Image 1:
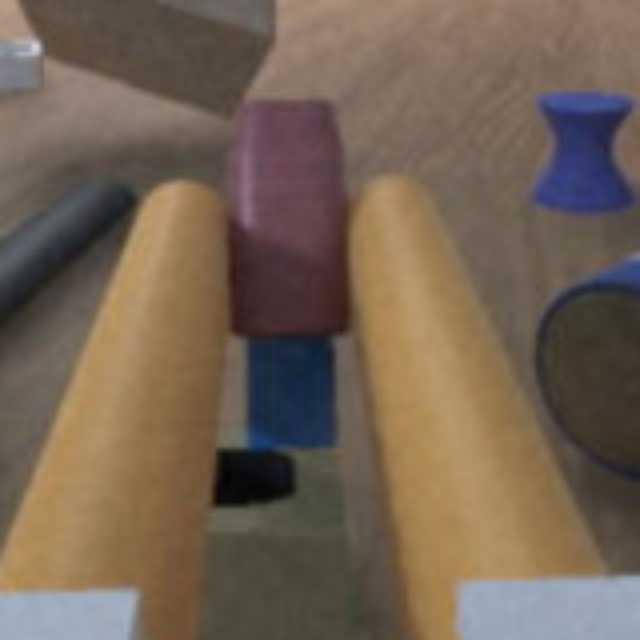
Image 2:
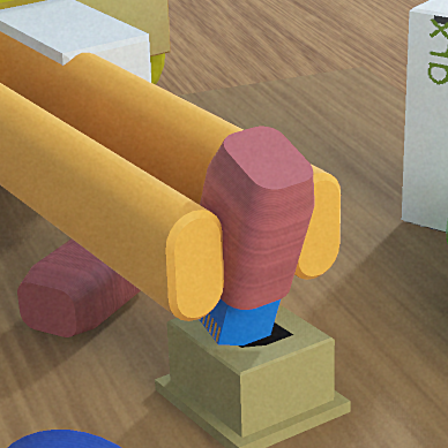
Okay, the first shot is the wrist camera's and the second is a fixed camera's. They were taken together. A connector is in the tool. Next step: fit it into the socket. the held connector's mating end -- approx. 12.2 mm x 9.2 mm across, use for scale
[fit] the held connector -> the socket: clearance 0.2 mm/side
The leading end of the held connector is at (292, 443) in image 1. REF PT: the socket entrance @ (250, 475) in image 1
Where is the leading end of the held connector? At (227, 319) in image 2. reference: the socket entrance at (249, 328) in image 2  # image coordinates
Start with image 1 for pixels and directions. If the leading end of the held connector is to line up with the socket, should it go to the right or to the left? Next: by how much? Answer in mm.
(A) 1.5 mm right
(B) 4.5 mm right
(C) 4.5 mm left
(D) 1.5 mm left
C
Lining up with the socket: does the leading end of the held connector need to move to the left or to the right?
Left
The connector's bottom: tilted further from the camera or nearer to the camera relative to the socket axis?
Nearer
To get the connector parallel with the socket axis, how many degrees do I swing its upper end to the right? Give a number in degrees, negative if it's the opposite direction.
-1
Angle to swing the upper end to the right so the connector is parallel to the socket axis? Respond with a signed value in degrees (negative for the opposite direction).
-1
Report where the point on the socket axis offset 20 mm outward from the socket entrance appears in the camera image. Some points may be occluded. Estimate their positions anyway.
(244, 297)
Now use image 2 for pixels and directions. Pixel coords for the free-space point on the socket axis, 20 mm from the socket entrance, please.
(246, 222)
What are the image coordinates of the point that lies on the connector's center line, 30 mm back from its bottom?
(260, 186)
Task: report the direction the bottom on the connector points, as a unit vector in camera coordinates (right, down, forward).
[-0.16, 0.68, 0.72]
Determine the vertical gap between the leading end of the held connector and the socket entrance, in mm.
3.4 mm
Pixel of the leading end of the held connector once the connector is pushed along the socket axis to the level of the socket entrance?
(228, 337)
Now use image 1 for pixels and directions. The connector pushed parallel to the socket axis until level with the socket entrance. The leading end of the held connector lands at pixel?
(293, 473)
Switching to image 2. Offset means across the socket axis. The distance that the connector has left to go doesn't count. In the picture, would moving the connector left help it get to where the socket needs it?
No
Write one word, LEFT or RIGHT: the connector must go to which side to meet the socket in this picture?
RIGHT
